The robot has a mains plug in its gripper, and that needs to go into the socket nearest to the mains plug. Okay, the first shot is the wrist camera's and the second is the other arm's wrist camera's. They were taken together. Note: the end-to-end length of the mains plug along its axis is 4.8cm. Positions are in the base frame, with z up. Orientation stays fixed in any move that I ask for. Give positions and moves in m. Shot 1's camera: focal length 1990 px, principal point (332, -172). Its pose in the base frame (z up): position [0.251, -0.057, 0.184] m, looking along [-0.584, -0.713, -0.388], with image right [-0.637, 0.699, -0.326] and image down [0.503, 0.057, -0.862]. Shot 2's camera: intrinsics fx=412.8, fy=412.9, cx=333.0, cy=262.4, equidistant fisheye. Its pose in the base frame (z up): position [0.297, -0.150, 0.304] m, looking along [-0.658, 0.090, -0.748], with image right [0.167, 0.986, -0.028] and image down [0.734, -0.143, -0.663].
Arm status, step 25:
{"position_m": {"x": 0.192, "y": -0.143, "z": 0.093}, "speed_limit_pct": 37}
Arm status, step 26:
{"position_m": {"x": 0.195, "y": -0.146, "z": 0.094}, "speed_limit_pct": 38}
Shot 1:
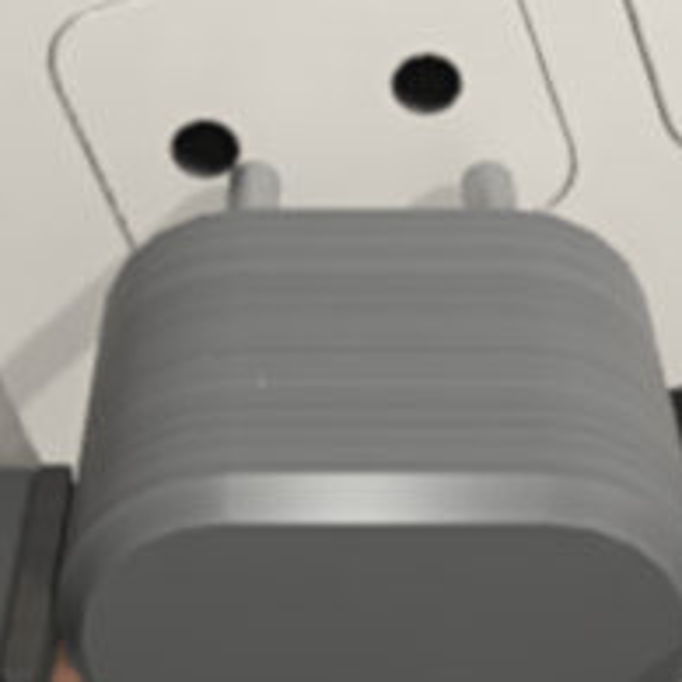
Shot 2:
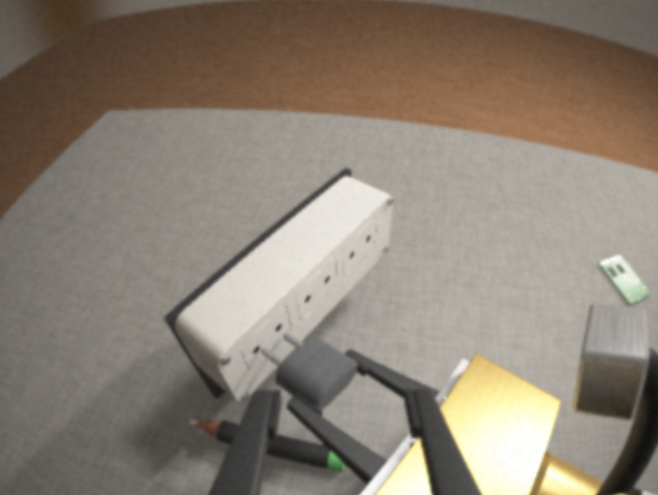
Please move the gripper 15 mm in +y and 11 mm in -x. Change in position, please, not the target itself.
{"x": -0.011, "y": 0.015, "z": 0.000}
